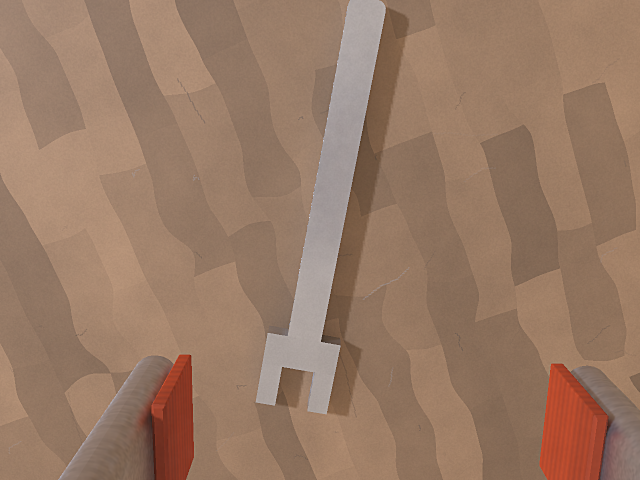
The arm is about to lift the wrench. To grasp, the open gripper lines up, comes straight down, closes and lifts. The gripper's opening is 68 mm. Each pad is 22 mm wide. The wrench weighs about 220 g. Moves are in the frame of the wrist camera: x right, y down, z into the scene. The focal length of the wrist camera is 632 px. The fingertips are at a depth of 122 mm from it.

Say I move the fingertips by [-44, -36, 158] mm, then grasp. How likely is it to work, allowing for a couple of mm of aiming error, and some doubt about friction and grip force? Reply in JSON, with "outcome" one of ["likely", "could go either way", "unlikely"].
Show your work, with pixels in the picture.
Open fingertips: [164, 230] and [317, 234]
Their height above the table: 3 mm
Way in: a finger hits the wrench at [321, 260].
Answer: {"outcome": "unlikely"}
